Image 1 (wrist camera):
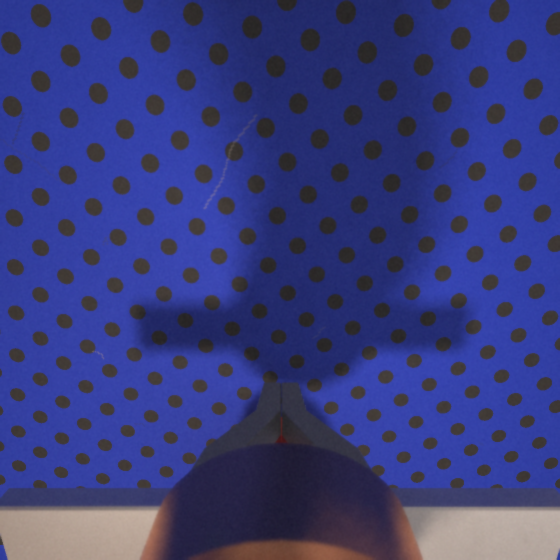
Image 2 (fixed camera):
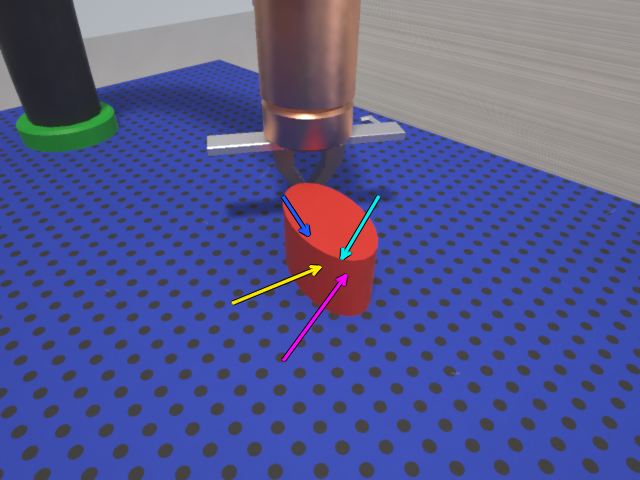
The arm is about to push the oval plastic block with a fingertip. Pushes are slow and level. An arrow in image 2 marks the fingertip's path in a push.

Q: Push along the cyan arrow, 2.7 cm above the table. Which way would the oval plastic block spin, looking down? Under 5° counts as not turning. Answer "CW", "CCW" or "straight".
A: CW

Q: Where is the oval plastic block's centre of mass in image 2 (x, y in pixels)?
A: (326, 245)
